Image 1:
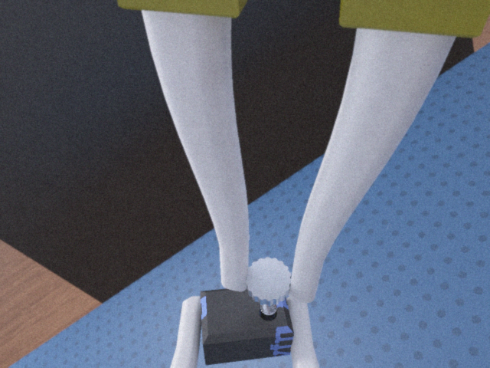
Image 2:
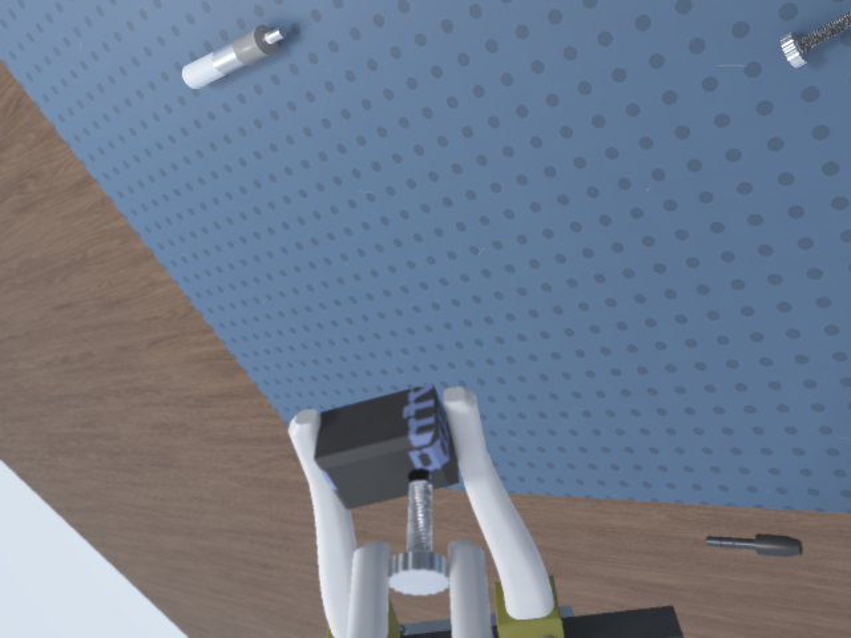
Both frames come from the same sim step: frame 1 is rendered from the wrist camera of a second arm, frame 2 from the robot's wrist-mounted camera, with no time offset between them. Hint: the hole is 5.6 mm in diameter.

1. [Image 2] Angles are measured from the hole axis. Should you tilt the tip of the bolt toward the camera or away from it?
away
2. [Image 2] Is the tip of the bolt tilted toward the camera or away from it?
toward
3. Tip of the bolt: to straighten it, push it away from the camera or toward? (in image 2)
Away
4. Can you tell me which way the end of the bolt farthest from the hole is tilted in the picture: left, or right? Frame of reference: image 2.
Left
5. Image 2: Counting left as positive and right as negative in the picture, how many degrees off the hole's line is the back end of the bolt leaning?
2°
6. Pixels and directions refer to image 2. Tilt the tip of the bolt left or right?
Left
